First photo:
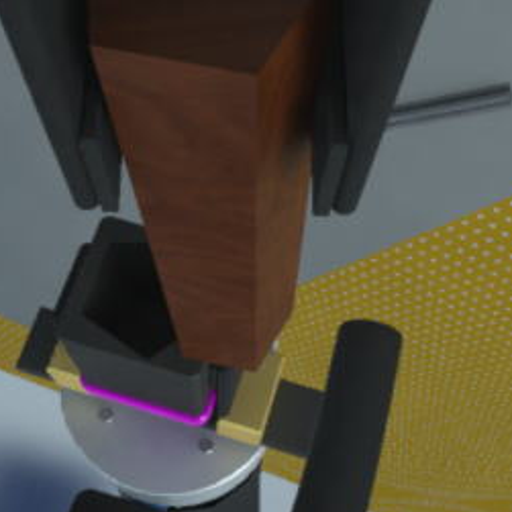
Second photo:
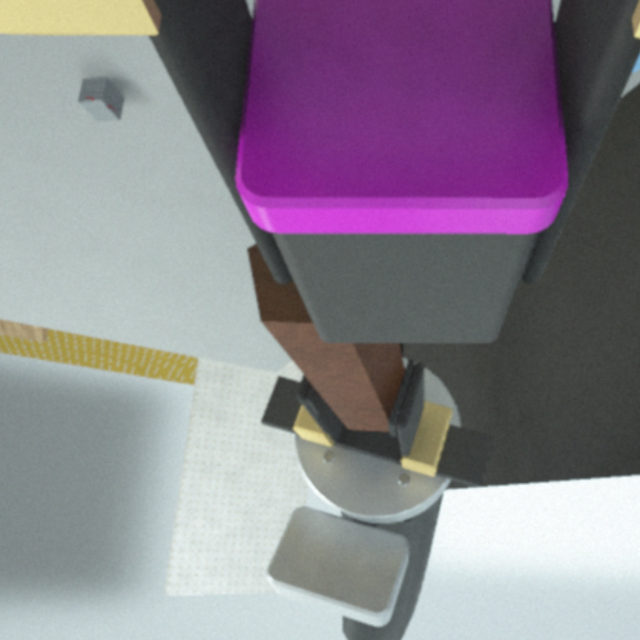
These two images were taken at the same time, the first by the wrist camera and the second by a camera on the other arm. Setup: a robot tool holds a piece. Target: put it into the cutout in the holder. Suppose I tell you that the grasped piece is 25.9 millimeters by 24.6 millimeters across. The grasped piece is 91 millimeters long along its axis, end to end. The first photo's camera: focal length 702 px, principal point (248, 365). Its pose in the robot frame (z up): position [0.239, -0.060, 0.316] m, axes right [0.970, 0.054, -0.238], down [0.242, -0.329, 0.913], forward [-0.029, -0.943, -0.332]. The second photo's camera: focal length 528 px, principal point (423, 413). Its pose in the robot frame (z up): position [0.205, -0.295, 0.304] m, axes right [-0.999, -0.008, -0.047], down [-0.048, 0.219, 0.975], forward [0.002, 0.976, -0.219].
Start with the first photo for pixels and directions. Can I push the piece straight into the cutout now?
No. Swing the piece's tail end 2.9° to the right, pivoting on its leading end. Turn it 22.0° clockwise, as seen from its tail end. Move the piece 0.0176 m to the left and 0.0079 m away from the viewer. Then push it straight in.
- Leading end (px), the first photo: (231, 318)
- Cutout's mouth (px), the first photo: (148, 294)
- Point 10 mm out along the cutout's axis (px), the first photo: (144, 275)
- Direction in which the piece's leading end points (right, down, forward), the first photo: [0.01, 0.31, 0.95]
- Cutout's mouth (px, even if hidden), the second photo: (409, 266)
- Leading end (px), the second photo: (309, 270)
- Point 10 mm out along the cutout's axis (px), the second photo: (409, 291)
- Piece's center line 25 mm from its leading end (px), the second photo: (335, 324)
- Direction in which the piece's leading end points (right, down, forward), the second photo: [-0.05, -0.25, -0.97]
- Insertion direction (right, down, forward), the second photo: [0.01, -0.26, -0.97]
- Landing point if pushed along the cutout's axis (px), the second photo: (308, 267)
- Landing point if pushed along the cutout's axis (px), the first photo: (231, 319)
